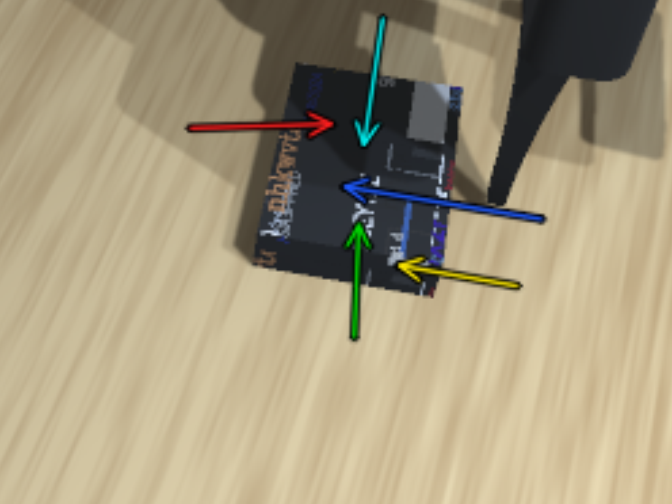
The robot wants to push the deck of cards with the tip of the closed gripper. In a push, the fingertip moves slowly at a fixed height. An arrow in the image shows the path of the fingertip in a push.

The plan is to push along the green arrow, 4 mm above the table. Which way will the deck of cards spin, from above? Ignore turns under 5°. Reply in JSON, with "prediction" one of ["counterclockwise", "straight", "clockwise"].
{"prediction": "straight"}
